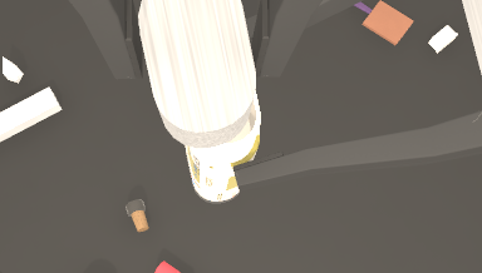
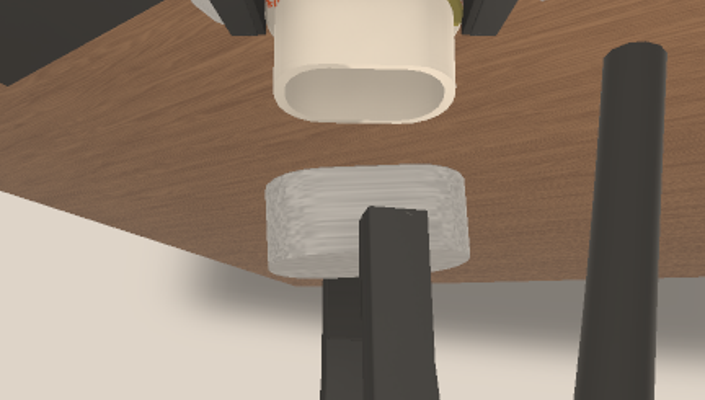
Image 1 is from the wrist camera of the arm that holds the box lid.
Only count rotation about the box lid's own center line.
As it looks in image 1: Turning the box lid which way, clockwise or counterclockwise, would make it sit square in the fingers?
clockwise

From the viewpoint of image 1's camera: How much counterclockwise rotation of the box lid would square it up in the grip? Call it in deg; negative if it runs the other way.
-11.4
